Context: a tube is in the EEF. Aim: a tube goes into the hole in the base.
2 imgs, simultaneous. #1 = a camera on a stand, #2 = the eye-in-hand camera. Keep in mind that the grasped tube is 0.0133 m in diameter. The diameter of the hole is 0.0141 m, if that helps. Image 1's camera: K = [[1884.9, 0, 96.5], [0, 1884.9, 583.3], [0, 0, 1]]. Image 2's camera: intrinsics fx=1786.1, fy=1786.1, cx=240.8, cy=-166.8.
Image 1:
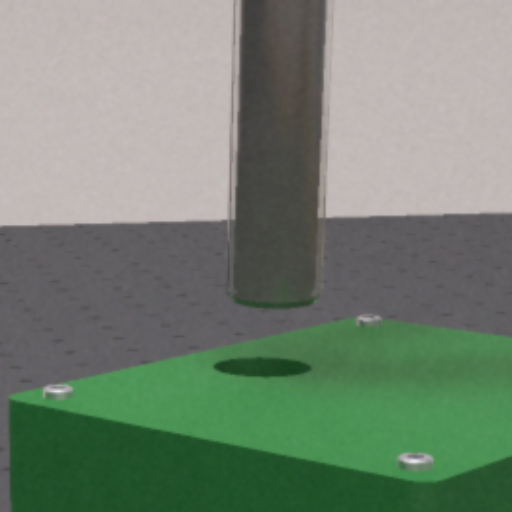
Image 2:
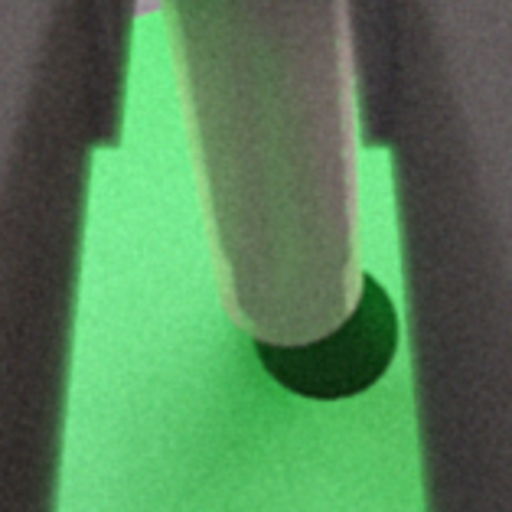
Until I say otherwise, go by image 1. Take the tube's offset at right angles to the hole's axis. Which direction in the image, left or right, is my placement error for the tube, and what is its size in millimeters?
Right, 1.3 mm
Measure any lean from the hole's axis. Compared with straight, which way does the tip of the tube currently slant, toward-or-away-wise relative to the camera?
Away from the camera
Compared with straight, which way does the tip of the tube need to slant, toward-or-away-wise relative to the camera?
Toward the camera
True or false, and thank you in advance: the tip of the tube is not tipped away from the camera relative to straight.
False
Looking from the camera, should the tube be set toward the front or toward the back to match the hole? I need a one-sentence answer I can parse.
It should be set toward the back.
